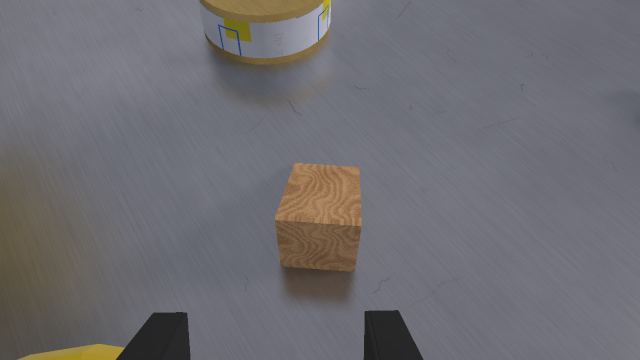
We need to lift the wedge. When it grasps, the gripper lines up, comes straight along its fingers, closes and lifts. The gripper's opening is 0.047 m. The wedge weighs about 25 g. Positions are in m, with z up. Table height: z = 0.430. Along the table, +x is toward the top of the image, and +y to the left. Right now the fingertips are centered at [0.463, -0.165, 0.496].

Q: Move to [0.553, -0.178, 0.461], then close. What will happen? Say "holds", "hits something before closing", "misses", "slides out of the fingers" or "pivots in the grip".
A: misses

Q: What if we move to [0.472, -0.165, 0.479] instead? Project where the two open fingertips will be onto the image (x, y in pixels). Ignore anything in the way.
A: [206, 328] and [357, 326]

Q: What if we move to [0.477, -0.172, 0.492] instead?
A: [225, 296] and [385, 294]
